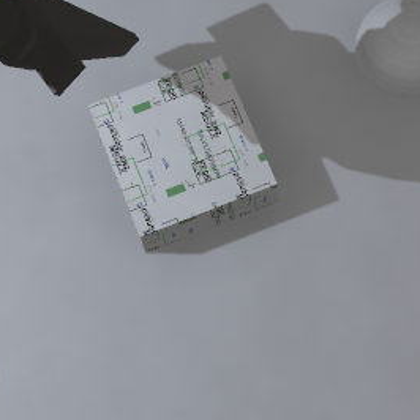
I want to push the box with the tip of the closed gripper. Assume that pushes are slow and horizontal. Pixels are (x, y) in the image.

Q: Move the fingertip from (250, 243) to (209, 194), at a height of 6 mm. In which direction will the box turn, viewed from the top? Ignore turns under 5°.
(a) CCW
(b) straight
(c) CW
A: b
